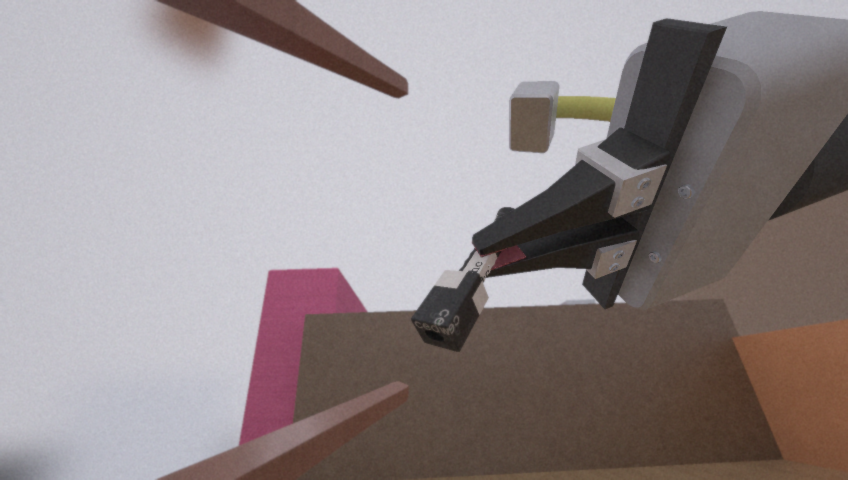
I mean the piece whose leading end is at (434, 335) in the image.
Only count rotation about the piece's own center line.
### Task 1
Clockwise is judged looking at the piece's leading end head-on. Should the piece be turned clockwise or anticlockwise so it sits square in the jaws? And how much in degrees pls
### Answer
Clockwise, 17°
